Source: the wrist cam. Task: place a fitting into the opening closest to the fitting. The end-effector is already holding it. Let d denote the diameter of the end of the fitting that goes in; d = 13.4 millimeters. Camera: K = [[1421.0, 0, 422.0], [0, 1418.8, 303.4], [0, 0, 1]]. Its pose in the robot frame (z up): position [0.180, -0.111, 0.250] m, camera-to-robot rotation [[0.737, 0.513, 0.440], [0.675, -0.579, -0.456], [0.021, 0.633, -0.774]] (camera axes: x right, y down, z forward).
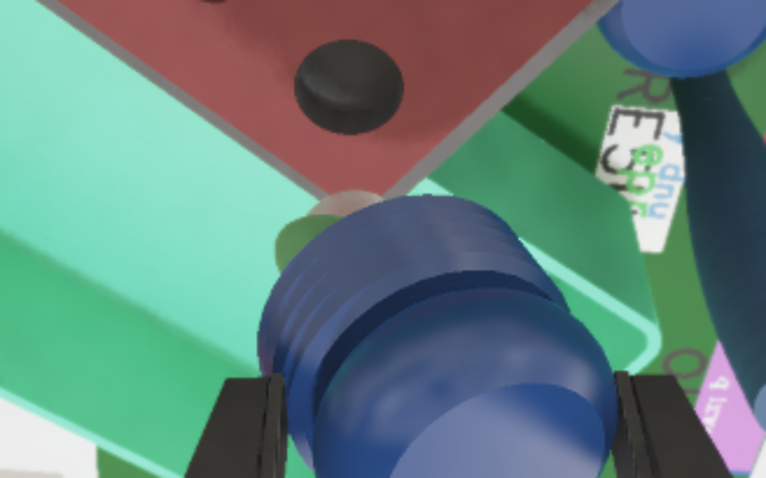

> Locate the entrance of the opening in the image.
(348, 88)
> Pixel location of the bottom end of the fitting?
(344, 234)
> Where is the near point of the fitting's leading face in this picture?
(345, 190)
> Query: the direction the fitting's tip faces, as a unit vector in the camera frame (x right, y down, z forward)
[-0.37, -0.56, 0.74]
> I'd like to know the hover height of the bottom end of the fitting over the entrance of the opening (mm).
30.7 mm
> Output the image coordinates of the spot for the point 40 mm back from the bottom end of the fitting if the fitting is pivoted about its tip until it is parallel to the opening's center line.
(336, 469)
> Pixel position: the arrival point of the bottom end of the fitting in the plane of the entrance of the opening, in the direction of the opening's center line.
(349, 104)
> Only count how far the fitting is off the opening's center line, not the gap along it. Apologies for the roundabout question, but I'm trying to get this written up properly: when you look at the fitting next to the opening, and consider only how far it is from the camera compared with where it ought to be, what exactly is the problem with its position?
It's too far from the camera
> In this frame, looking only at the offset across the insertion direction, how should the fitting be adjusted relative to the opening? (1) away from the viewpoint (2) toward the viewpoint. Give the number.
2
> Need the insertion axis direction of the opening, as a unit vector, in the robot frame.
[0.00, 0.00, -1.00]
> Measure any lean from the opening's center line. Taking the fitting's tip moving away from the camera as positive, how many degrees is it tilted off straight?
3°
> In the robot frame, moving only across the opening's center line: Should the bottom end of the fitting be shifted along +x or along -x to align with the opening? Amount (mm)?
-x, 1.7 mm
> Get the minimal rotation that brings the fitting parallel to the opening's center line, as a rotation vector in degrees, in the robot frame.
[15, -14, 0]
